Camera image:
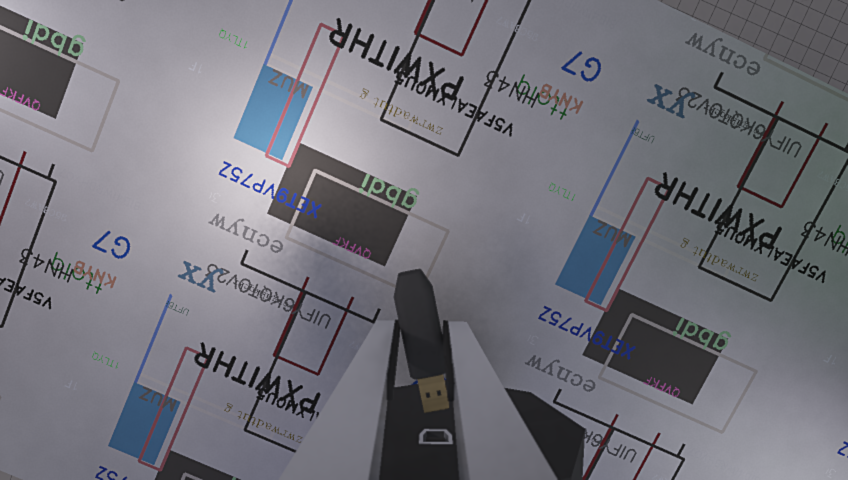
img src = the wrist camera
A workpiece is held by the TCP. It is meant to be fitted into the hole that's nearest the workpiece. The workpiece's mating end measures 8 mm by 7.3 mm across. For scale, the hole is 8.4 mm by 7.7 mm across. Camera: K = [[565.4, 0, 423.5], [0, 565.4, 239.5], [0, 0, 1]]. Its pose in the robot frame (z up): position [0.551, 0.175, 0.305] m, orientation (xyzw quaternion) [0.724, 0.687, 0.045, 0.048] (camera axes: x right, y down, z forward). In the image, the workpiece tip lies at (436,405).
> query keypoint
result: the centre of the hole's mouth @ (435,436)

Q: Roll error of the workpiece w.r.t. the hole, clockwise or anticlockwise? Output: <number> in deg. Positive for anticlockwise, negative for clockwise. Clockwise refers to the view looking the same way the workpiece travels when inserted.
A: 0

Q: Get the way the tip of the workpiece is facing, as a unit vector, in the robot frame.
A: [0.99, 0.14, -0.01]

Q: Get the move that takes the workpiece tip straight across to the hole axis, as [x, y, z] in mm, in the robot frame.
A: [0.0, -0.1, -3.3]

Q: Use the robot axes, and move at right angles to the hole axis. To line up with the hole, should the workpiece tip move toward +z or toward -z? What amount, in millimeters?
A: 3.3 mm -z

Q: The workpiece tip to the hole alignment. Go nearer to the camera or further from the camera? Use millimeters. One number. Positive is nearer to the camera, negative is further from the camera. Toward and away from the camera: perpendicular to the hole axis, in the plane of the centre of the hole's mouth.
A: -3.3

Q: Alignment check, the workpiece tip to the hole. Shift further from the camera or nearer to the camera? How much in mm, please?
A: 3.3 mm further

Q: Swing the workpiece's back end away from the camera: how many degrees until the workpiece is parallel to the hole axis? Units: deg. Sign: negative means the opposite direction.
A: 1

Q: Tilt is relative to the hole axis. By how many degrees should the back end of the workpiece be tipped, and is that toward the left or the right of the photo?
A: 12°, toward the right.

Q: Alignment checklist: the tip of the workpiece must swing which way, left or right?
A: left

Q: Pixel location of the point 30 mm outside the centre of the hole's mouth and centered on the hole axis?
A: (437,348)

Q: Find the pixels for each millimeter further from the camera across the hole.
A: 1.4

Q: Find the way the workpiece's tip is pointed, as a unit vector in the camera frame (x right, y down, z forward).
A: [0.19, 0.97, 0.14]

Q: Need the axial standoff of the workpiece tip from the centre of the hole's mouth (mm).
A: 12.0

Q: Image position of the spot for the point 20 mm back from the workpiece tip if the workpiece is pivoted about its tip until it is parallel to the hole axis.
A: (437,345)

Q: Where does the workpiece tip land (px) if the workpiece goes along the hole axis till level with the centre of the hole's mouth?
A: (436,441)

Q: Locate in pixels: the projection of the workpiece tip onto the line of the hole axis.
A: (436,401)
